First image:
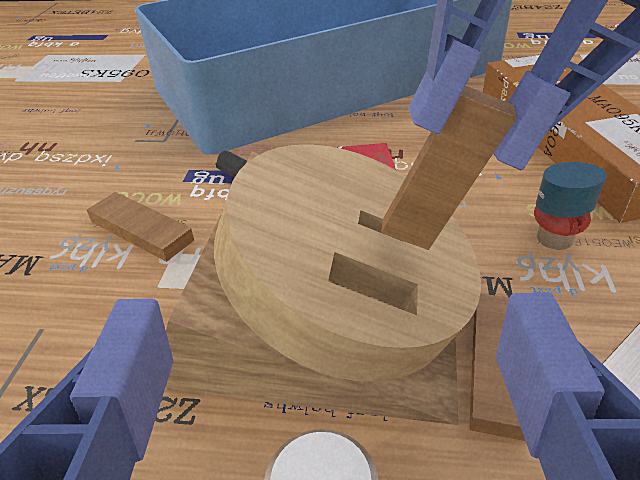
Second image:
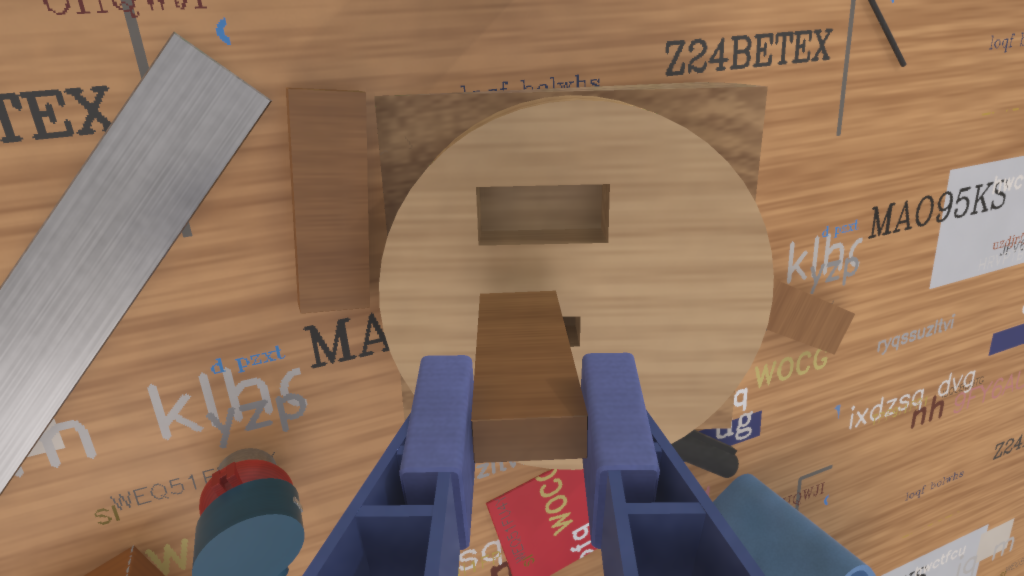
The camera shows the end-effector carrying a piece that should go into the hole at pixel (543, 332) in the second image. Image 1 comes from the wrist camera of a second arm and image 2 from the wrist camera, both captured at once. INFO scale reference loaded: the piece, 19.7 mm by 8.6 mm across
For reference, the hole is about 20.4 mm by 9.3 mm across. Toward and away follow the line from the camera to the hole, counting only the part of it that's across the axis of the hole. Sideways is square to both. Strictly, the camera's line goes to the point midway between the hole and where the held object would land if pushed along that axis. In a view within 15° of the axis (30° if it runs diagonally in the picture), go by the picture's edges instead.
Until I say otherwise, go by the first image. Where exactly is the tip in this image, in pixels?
[405, 234]
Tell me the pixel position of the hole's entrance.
[381, 225]
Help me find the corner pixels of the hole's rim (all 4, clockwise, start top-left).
[360, 210], [404, 227], [403, 241], [358, 223]
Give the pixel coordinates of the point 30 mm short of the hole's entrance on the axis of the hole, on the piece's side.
[414, 171]
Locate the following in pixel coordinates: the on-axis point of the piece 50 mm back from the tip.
[469, 129]
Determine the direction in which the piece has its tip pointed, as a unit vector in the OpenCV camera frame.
[-0.31, 0.68, 0.66]
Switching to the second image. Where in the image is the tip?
[518, 307]
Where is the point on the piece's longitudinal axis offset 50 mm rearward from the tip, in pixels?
[527, 405]
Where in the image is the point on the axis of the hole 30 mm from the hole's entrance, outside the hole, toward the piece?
[549, 383]
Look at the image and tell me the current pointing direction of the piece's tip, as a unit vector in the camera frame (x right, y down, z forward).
[-0.02, -0.34, 0.94]
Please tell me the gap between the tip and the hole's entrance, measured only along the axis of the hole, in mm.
9 mm
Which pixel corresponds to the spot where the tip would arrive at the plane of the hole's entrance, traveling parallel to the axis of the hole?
[518, 295]
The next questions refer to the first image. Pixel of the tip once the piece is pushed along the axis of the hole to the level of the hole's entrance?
[395, 249]
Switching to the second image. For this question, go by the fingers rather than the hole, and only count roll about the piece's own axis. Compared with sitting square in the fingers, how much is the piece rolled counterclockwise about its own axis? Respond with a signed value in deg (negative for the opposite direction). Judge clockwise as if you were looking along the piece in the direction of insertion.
0.6
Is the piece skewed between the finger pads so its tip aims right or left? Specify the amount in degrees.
left, 2.2°
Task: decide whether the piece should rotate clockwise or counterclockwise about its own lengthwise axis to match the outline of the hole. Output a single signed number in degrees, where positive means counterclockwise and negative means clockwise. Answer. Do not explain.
-0.6
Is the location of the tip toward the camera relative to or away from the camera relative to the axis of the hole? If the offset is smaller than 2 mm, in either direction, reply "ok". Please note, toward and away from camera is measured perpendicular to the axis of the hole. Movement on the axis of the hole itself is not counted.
toward
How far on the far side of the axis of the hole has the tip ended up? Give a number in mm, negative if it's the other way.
-11
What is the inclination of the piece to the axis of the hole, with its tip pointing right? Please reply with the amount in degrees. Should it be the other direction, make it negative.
-1.8
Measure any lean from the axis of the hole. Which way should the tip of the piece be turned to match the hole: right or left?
Right
